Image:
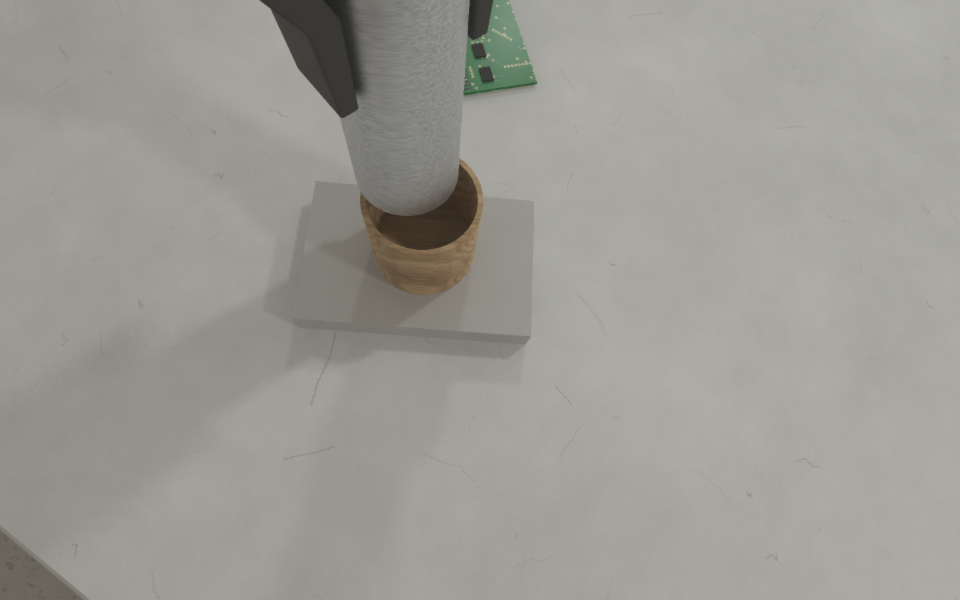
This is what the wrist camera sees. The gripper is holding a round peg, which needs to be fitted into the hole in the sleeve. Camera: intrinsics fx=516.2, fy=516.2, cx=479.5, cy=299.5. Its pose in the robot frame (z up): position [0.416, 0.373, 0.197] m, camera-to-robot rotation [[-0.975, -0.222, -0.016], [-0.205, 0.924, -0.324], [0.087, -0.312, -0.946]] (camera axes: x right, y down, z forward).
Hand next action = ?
Move the round peg 0.0041 m right and 0.0059 m toward the camera. Then slide it straight in.

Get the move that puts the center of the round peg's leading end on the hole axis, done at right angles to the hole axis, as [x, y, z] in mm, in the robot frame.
[-5.7, 4.4, 0.0]

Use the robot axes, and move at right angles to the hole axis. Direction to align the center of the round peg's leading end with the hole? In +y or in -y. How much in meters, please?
+y, 0.0044 m

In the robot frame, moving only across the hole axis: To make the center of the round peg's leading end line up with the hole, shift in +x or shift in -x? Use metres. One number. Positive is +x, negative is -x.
-0.0057

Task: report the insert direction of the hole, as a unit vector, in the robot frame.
[0.00, 0.00, -1.00]

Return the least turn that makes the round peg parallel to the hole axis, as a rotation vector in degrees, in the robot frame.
[-2, -1, 0]

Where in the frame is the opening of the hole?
[422, 198]

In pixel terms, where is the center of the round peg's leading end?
[407, 174]

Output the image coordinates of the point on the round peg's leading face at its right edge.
[451, 172]

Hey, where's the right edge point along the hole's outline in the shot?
[477, 196]

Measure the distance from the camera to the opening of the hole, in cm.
16.8 cm

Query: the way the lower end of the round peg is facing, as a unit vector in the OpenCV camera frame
[-0.08, 0.34, 0.94]

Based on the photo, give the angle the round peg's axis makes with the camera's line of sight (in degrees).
34 degrees

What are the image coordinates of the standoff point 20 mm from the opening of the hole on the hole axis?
[421, 163]

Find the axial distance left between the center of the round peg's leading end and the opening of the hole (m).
0.0048 m

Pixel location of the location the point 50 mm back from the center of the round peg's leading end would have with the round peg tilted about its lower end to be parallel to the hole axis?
[397, 50]

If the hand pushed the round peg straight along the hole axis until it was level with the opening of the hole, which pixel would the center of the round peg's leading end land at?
[408, 182]

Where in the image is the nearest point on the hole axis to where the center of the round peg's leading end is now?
[422, 190]
